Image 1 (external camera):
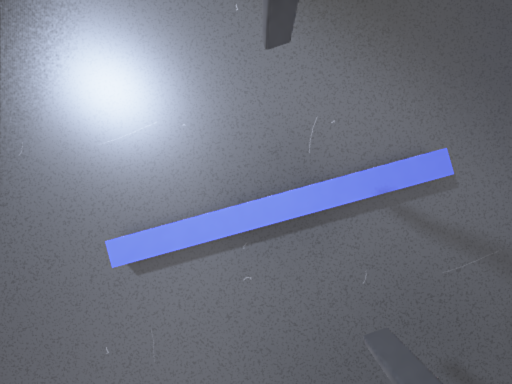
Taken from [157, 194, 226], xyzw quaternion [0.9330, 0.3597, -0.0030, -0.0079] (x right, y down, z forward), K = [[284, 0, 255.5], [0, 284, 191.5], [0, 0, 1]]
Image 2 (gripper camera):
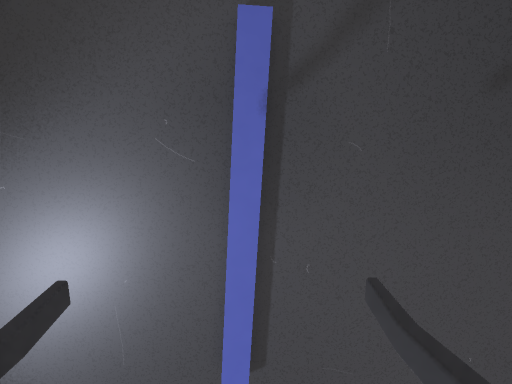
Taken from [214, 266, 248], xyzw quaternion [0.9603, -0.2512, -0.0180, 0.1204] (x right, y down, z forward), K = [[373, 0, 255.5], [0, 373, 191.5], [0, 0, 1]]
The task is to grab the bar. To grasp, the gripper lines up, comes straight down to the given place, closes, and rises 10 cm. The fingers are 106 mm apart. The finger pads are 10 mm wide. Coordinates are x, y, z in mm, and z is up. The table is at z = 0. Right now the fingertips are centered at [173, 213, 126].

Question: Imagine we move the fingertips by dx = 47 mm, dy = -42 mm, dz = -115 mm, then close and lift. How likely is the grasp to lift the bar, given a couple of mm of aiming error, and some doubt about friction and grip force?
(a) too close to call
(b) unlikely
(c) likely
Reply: b

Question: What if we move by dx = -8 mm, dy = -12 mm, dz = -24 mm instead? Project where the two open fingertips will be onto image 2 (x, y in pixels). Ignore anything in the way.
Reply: [97, 295] and [343, 293]

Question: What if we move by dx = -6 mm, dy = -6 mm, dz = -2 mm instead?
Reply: [68, 310] and [355, 306]

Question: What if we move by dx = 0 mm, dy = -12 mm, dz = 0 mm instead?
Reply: [88, 318] and [378, 314]
